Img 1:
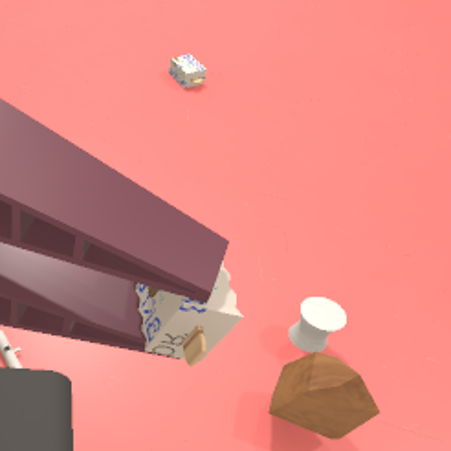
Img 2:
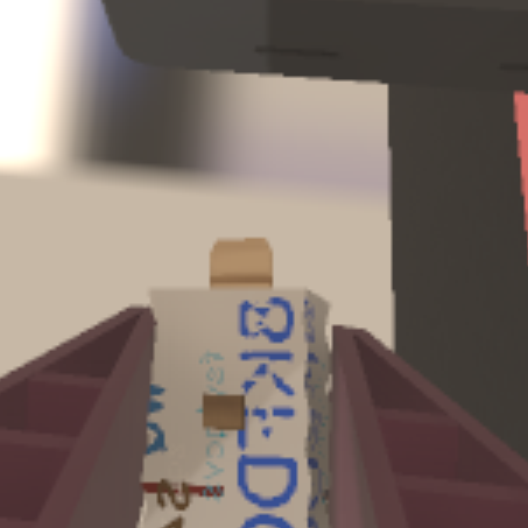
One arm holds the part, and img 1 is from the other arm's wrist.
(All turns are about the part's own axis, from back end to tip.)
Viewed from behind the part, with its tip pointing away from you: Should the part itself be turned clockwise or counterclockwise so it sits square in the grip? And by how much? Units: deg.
Clockwise, 14.5 deg

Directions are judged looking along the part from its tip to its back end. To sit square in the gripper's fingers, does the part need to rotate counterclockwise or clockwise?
Counterclockwise

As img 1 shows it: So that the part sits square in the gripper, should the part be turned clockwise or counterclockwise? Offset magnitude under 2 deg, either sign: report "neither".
Counterclockwise
